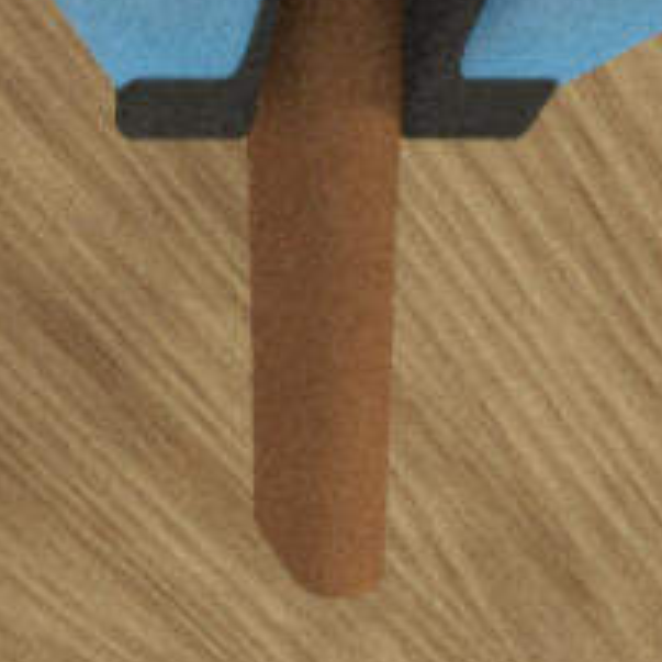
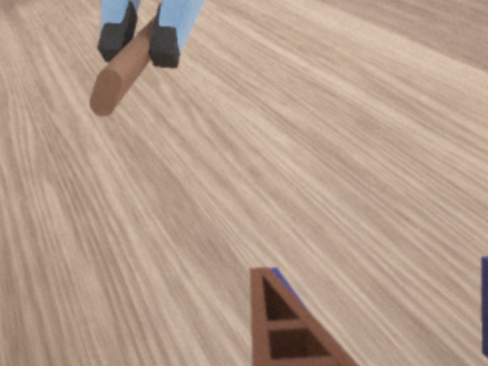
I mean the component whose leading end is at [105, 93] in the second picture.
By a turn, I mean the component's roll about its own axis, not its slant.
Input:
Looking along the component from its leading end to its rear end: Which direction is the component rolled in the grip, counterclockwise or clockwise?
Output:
clockwise
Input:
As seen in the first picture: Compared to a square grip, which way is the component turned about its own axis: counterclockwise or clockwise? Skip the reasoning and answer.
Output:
counterclockwise
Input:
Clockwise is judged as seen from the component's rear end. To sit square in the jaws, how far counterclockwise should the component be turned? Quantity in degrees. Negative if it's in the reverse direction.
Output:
-18
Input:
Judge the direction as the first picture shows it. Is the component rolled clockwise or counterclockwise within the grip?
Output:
counterclockwise
